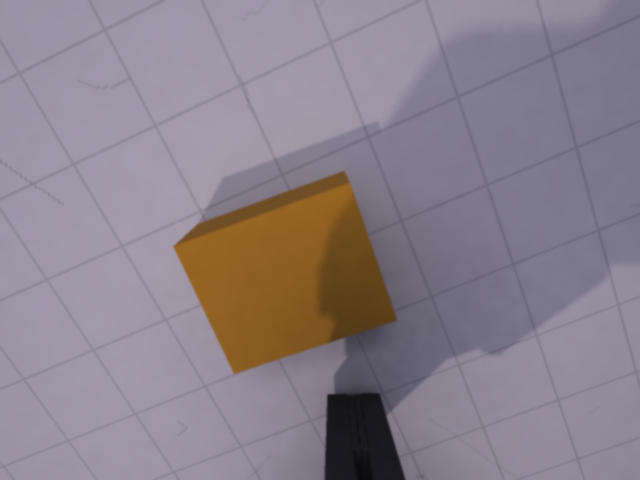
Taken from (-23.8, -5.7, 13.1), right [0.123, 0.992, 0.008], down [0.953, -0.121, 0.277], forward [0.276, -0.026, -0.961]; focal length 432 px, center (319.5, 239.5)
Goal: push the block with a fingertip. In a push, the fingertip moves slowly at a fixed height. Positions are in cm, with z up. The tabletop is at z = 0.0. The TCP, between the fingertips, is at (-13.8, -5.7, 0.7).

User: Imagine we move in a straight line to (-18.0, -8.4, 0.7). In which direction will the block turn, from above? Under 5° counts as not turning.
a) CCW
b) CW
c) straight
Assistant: b
